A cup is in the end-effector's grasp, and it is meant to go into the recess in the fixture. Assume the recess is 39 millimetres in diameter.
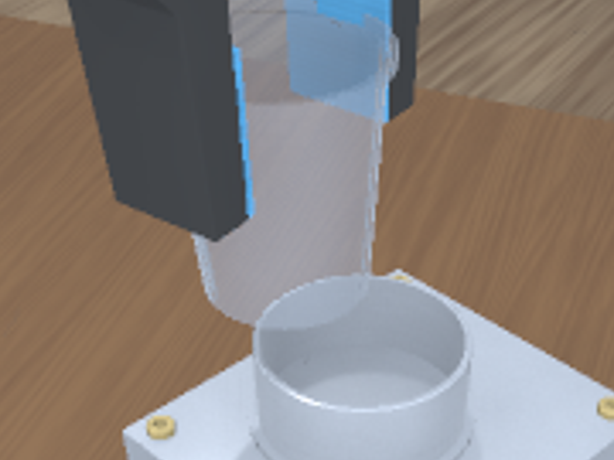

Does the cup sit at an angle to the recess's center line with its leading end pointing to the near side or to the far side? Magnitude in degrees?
near side, 0.7 degrees
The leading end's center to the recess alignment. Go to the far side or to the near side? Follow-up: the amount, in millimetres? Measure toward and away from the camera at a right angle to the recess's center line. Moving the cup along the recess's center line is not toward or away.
near side, 1.0 mm
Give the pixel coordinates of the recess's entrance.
[362, 337]
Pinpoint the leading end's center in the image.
[287, 280]
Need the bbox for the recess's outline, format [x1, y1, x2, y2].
[259, 277, 465, 404]
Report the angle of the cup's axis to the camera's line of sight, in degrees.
56.7 degrees
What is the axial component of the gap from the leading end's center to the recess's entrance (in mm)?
11.9 mm
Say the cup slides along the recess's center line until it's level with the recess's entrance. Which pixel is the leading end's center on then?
[290, 335]
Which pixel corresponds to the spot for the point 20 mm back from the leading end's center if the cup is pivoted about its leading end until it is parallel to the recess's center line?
[281, 176]
